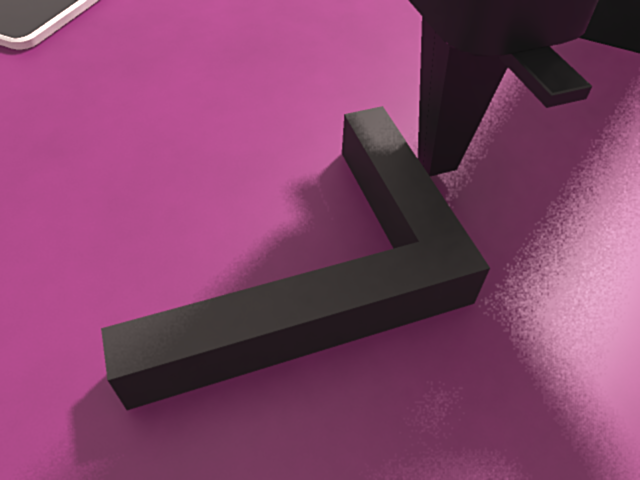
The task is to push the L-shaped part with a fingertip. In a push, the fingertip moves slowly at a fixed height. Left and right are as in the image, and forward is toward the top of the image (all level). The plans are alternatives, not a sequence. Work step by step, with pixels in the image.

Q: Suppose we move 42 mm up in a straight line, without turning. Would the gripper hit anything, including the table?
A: Path of the gripper's tip: (436, 166) to (453, 98)
Height above the table: 7 mm to 50 mm
Nothing is in the way.
Answer: No.

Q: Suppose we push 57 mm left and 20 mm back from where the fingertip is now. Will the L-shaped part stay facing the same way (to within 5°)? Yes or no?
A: Center of mass: (342, 261)
Path: (436, 166) to (325, 193)
Looking along the push, its line passes 46 mm right of the center of mass.
Pushing on the right turns it counterclockwise.
Answer: No

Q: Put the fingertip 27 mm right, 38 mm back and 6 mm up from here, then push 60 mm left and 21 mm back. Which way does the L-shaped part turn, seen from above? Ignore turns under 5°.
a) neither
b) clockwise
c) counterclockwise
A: Center of mass: (342, 261)
Path: (507, 215) to (381, 249)
Looking along the push, its line passes 1 mm right of the center of mass.
That leaves almost no lever to turn it.
Answer: a

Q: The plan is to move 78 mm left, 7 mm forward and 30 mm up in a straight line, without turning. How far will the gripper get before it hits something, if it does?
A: Path of the gripper's tip: (436, 166) to (283, 106)
Height above the table: 7 mm to 38 mm
After 12 mm, a finger hits the L-shaped part at (410, 149).
Answer: About 12 mm

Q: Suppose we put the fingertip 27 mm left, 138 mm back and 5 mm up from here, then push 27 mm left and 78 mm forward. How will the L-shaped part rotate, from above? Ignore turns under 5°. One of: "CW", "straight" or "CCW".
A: Center of mass: (342, 261)
Path: (414, 428) to (333, 251)
Looking along the push, its line passes 1 mm left of the center of mass.
That leaves almost no lever to turn it.
Answer: straight
